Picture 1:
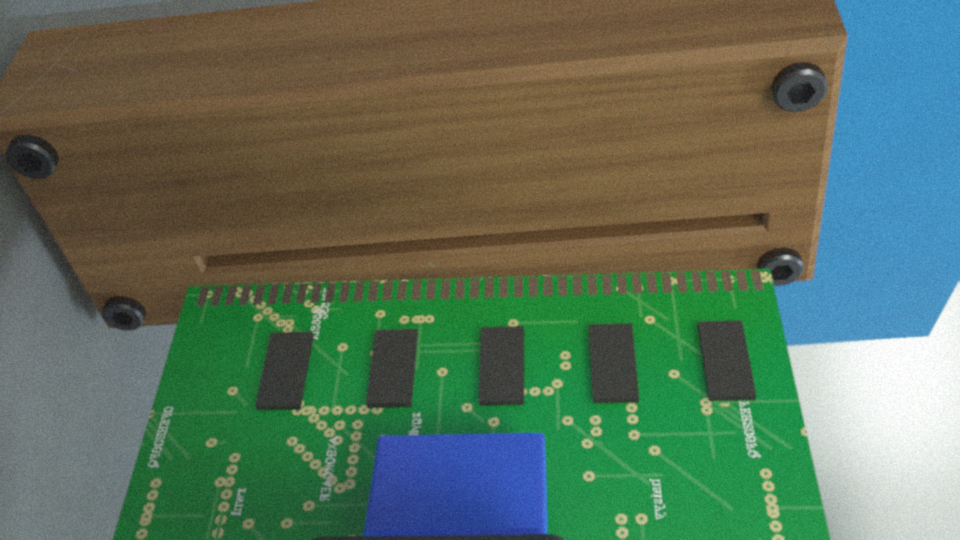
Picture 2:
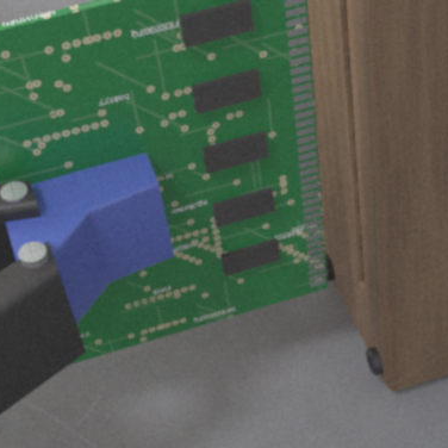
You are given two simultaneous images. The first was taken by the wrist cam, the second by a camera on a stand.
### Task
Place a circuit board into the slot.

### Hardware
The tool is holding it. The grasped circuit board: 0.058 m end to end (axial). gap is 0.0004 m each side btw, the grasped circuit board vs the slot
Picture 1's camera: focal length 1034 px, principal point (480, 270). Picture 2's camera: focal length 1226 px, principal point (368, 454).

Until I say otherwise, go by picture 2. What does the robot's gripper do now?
Roll the circuit board 4° anticlockwise, as seen from its tail end. Then push it straight in.
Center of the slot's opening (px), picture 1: (474, 244)
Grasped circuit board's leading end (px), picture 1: (473, 280)
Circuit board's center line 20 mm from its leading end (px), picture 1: (468, 397)
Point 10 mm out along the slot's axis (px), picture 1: (471, 296)
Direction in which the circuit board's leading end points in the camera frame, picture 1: [0.03, -0.73, 0.68]
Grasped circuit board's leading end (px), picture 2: (316, 143)
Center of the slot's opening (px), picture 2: (351, 134)
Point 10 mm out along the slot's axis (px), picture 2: (302, 148)
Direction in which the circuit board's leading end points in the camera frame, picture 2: [0.94, -0.30, 0.18]
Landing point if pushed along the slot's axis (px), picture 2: (351, 133)
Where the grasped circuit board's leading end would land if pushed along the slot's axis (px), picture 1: (475, 244)
